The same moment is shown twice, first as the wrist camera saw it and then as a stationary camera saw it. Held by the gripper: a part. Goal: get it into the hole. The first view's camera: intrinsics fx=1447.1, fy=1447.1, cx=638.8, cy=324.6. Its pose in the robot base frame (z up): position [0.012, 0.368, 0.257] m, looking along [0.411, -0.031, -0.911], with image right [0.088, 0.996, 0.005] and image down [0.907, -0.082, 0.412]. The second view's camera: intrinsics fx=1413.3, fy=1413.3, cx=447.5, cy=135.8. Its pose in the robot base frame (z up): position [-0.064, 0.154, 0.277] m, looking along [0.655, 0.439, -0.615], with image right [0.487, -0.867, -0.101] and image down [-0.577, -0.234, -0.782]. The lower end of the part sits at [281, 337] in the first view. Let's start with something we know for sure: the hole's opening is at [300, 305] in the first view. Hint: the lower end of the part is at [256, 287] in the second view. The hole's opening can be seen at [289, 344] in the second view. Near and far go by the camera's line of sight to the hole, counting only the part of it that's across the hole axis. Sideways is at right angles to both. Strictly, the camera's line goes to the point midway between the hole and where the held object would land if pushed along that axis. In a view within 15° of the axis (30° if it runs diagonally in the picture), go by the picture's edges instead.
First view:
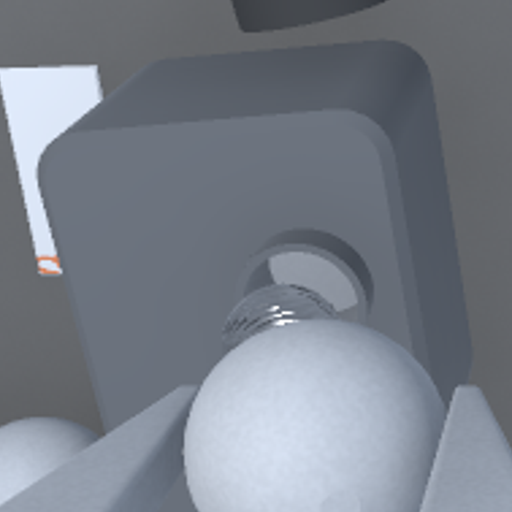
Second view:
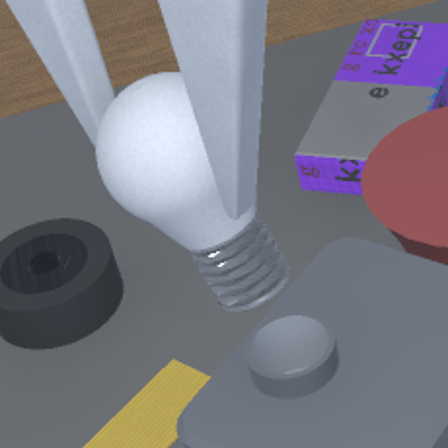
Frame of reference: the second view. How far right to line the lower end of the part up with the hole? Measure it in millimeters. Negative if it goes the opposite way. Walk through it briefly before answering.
Leading end at [256, 287], hole at [289, 344]
Gap along the axis ≈ 19.8 mm
Pushed straight in, it lands at [272, 352]
Its miss has a component of 18.1 px left
Scale that way ≈ 4.6 px/mm
Offset = 18.1 / 4.6 = 3.9 mm
Answer: +3.9
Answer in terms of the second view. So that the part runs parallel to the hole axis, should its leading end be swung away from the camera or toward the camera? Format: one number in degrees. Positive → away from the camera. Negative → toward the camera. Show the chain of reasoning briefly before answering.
If it were straight, the part would be seen about 48° from end-on
It's seen about 62° from end-on
Its rear end leans 62 - 48 = 14° away from the camera, so its leading end points toward the camera
Answer: +14
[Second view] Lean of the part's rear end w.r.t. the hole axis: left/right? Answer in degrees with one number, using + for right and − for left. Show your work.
Leading end at [256, 287]
50 mm back along its center line: [141, 91]
If it were straight, that would be at [207, 97]
The difference has a component of 64.3 px left
At about 5.29 px/mm, that's 64.3 / 5.29 = 12.2 mm
Its rear end leans asin(12.2 / 50) = 14° that way, so its leading end points right
Answer: -14
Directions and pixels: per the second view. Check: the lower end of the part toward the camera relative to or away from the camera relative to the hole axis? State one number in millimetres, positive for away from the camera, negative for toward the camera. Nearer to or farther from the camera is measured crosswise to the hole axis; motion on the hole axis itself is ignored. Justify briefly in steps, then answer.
The second view: leading end at [256, 287], hole at [289, 344]
The first view: leading end at [281, 337], hole at [300, 305]
Let g be the gap along the axis, d the offset away from the second view's camera, and s the offset to the right in the second view
s ≈ -3.9 mm
In the second view it looks 13.2 mm out along the axis: 0.71 g + 0.71 d + 0.01 s = 13.2
In the first view it looks -0.3 mm across the axis (right is positive): 0.98 d - 0.18 s = -0.3
Solving: g = 19.7 mm, d = -1.0 mm
Answer: -1.0
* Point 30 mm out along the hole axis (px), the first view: [254, 394]
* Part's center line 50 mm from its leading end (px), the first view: [338, 502]
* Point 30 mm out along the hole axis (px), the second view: [265, 244]
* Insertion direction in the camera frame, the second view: [0.10, 0.78, 0.61]
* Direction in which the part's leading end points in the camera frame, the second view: [0.39, 0.81, 0.43]
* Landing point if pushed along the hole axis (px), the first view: [310, 283]
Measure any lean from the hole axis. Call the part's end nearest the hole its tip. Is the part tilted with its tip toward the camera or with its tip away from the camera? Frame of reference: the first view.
It's tilted 12° with its tip away from the camera.
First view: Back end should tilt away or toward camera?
away
